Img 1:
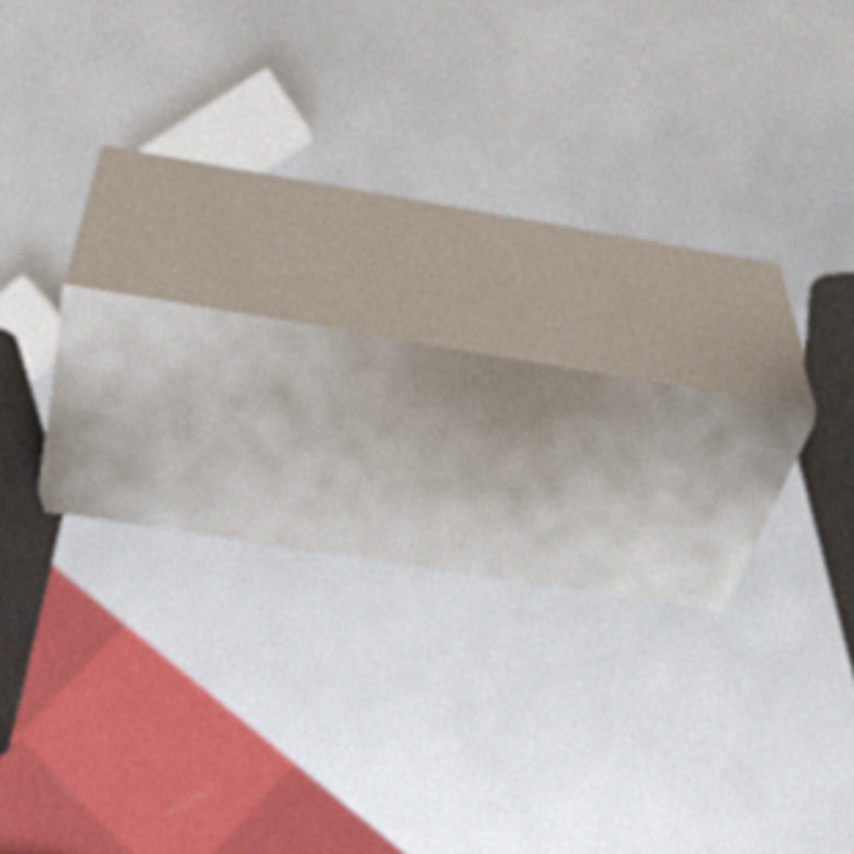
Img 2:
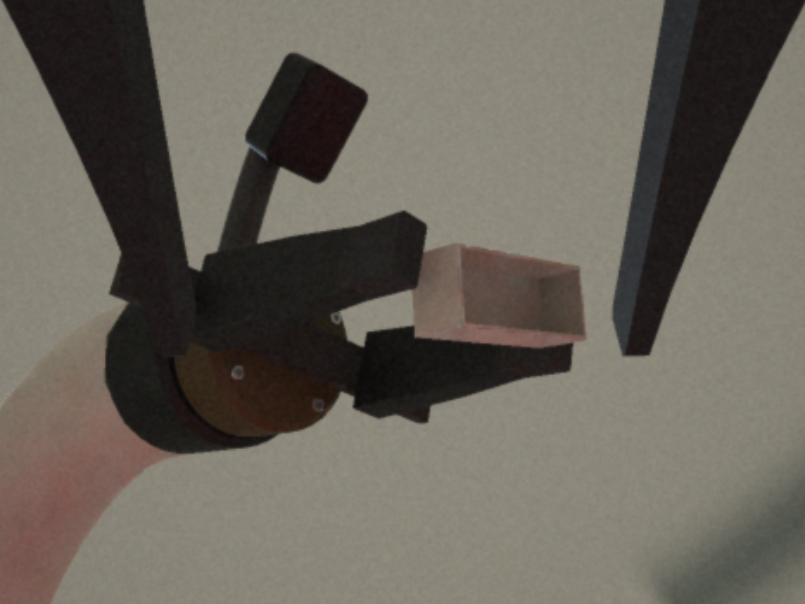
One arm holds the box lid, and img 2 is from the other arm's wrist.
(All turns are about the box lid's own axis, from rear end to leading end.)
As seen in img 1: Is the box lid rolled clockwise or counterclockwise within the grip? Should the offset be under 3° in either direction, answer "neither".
Clockwise
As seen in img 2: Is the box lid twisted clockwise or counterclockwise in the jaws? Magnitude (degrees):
17.0° counterclockwise
